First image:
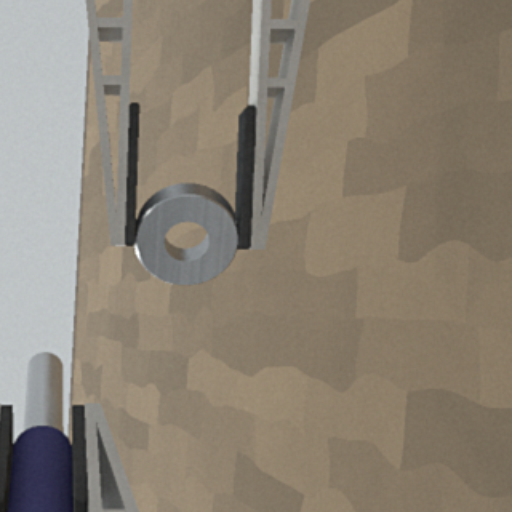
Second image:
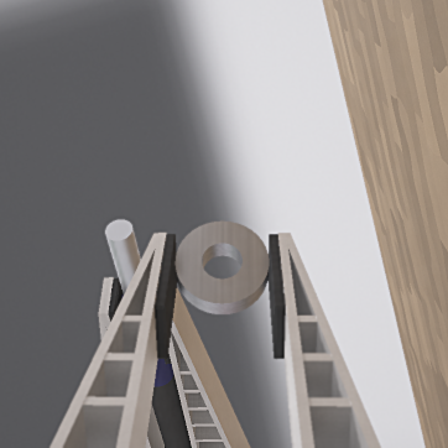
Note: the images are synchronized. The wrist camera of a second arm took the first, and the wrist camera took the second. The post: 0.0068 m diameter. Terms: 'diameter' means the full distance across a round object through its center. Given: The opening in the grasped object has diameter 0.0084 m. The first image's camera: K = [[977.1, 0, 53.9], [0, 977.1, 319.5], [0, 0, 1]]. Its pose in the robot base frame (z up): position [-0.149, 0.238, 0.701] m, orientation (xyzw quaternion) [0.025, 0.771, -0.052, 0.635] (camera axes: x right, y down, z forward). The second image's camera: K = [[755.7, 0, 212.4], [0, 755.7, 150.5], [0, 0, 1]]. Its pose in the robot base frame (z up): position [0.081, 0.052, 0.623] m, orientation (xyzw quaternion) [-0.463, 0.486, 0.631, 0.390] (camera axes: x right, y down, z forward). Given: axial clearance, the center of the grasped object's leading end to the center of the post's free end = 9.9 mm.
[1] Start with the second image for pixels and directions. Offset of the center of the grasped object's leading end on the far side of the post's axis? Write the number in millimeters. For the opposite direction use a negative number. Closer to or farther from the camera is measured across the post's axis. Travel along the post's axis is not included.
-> -27.1
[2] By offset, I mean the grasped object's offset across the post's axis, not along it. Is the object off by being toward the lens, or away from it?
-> Toward the lens, 27.1 mm.
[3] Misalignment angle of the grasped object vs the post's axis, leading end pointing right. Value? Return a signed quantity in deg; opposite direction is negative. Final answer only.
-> -2
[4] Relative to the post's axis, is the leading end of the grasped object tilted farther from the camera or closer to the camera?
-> farther
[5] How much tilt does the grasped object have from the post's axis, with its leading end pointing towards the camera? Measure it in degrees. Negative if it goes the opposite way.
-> -9
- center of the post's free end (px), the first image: (45, 368)
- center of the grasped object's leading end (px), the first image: (186, 241)
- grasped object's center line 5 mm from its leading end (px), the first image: (185, 229)
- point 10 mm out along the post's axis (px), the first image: (46, 344)
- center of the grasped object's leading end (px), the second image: (222, 273)
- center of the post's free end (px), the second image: (118, 230)
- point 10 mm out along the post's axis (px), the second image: (111, 202)
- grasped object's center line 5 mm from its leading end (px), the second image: (222, 261)
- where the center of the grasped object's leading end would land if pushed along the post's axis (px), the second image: (226, 300)
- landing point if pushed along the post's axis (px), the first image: (193, 261)
